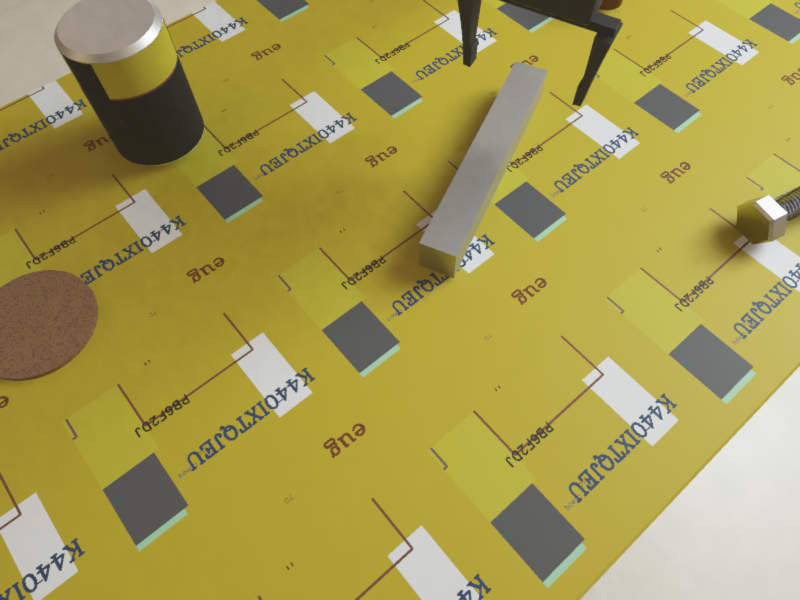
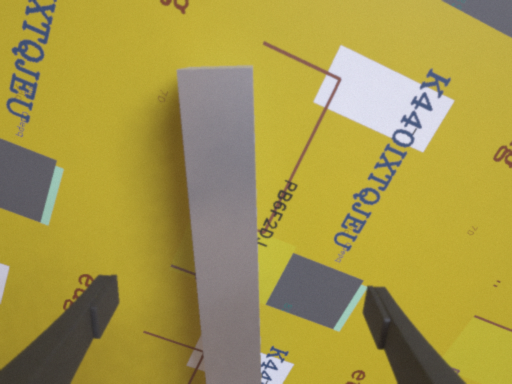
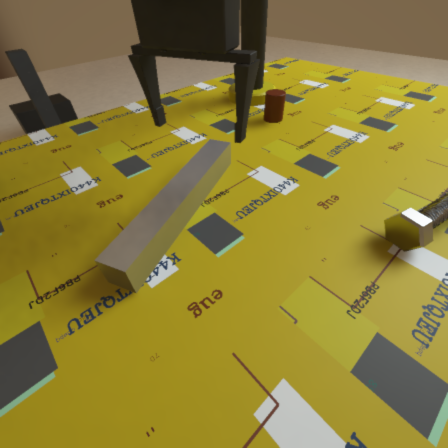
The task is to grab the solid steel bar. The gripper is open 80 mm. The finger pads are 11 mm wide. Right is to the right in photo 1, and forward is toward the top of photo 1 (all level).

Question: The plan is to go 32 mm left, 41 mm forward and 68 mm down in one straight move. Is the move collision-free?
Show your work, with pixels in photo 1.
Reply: Path of the gripper's tip: (522, 81) to (467, 111)
Height above the table: 71 mm to 3 mm
After 65 mm, a finger hits the solid steel bar at (524, 117).
Answer: No.
